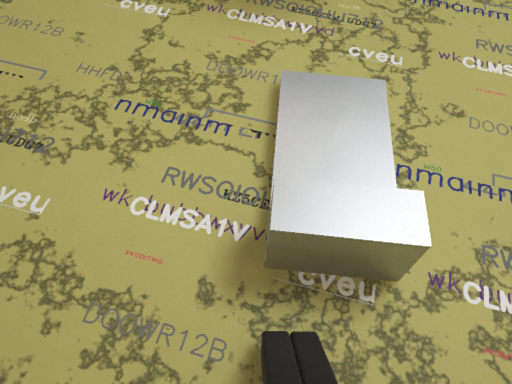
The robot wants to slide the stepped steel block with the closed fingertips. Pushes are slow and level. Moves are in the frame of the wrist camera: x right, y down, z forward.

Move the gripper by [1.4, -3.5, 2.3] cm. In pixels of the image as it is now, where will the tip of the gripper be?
[316, 246]

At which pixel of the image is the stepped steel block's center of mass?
[335, 182]

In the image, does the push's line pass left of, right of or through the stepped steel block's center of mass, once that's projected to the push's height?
Through it

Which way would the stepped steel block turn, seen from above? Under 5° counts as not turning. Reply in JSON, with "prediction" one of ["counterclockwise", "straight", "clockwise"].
{"prediction": "straight"}
